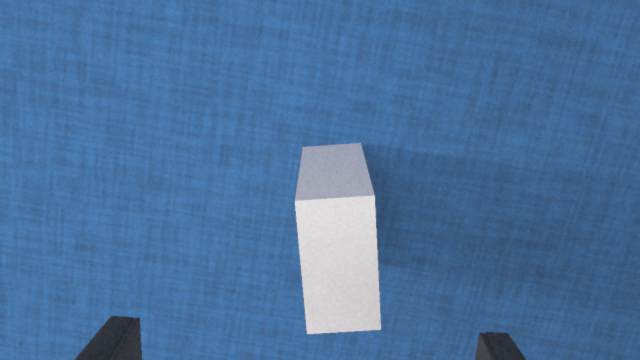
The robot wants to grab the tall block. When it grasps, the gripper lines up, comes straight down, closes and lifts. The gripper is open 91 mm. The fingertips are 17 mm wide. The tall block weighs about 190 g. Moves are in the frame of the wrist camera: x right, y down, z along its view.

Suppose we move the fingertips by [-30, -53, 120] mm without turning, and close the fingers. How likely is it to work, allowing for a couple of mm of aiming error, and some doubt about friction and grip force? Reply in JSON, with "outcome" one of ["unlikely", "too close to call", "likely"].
{"outcome": "unlikely"}

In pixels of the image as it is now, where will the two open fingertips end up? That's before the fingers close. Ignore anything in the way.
[158, 162] and [345, 170]

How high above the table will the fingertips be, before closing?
61 mm

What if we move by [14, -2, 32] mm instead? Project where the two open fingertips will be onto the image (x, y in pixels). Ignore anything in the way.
[216, 311] and [491, 322]
